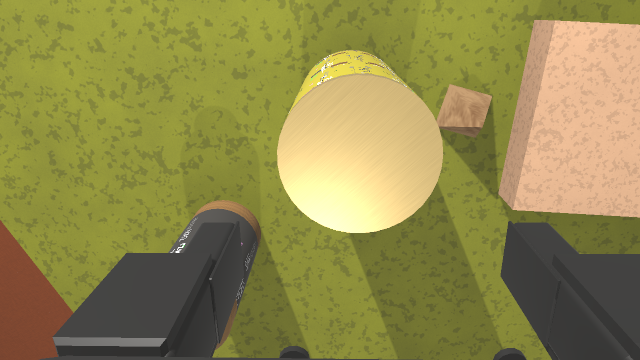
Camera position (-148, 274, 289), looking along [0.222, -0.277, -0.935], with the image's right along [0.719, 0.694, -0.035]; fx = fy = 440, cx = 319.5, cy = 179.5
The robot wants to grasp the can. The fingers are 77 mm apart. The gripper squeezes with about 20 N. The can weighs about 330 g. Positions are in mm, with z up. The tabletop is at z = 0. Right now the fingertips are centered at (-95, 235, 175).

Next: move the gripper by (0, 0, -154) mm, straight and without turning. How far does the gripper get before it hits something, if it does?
About 108 mm
